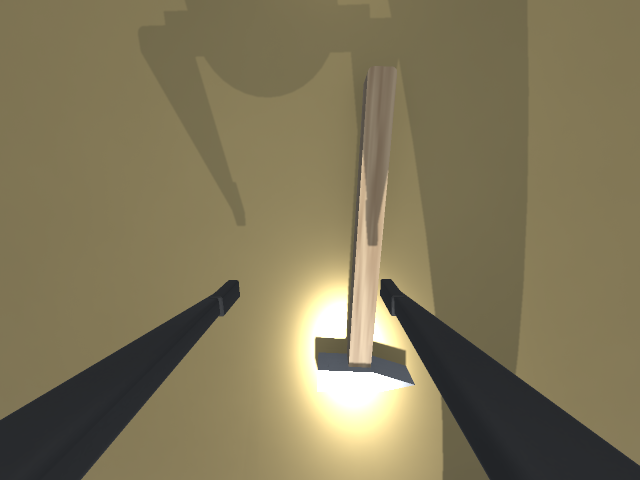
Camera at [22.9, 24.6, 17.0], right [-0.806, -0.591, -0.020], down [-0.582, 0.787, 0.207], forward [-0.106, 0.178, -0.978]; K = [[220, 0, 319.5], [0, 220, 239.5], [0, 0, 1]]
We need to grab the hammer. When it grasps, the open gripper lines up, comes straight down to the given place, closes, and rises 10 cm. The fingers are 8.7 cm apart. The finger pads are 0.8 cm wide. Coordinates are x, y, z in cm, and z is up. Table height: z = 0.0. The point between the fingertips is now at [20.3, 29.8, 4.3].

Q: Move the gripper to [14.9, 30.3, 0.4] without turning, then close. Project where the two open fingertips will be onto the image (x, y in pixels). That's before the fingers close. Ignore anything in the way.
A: [309, 309] and [415, 308]

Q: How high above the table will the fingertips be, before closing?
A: 0.4 cm

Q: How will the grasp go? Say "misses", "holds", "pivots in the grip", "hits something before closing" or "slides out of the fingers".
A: holds

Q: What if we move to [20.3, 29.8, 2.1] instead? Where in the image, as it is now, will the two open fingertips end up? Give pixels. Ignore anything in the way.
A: [251, 275] and [372, 274]
